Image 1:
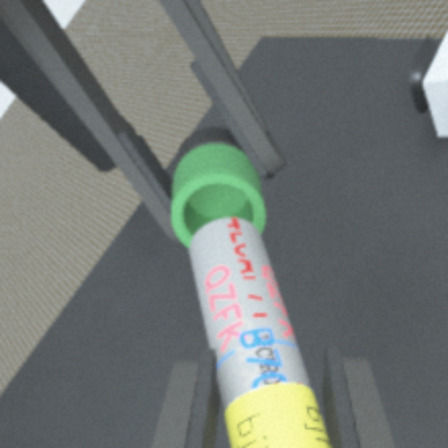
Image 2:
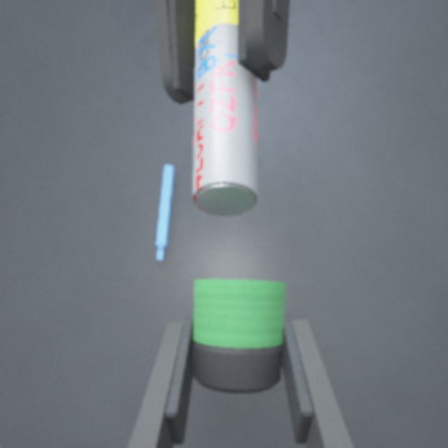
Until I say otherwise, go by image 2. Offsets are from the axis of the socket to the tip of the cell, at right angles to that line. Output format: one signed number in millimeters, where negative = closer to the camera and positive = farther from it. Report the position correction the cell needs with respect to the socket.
3.3
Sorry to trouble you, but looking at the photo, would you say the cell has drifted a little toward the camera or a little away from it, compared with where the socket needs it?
toward
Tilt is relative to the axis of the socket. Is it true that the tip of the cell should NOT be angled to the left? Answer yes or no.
no
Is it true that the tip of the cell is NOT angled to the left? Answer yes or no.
yes
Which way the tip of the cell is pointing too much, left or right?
It points too much to the right.
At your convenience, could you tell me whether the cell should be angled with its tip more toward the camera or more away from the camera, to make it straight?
Away
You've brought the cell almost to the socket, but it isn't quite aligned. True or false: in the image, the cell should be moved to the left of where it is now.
False
